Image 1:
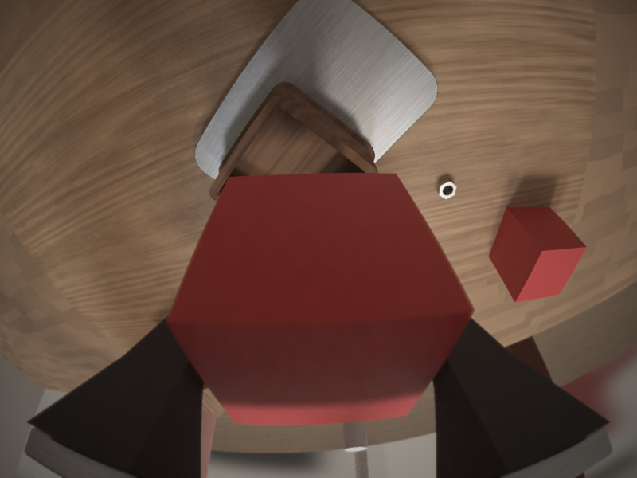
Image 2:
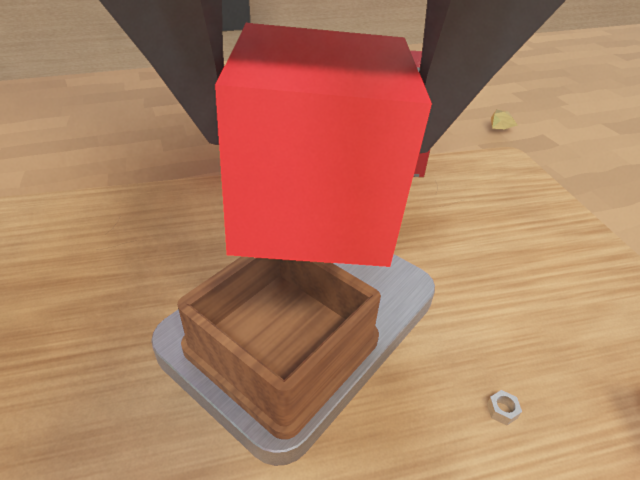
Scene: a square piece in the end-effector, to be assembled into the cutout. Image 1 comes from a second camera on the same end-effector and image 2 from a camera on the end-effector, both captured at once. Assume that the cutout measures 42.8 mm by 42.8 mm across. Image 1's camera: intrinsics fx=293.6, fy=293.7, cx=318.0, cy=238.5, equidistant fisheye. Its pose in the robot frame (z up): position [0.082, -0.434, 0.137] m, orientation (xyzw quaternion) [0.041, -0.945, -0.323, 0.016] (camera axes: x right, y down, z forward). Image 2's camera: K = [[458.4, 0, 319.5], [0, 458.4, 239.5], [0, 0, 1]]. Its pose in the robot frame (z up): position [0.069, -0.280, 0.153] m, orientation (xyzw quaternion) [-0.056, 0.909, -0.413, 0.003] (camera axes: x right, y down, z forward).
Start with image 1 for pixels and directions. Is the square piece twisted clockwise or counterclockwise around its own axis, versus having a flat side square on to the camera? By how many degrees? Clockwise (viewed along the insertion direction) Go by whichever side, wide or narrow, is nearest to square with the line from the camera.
clockwise, 2°
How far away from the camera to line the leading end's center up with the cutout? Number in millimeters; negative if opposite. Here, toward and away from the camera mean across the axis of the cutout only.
1.8
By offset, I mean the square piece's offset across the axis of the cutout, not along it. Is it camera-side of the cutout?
Yes.
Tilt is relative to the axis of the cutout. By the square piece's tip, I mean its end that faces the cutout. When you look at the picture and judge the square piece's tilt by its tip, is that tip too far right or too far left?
The tip is too far left.
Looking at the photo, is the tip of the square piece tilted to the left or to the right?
To the left.
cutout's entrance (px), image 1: [290, 183]
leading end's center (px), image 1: [313, 241]
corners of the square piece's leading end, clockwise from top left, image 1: [229, 177], [396, 173], [376, 289], [251, 293]
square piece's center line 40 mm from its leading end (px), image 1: [321, 374]
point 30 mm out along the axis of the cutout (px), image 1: [283, 229]
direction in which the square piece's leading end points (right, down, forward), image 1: [-0.05, -0.60, 0.80]
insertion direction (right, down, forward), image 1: [0.00, -0.61, 0.79]
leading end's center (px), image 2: [311, 211]
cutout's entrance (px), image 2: [281, 298]
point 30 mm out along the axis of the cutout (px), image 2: [279, 231]
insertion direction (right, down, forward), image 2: [-0.04, 0.75, 0.66]
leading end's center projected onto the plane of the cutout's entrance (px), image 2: [308, 298]
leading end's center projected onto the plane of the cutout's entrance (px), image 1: [314, 181]
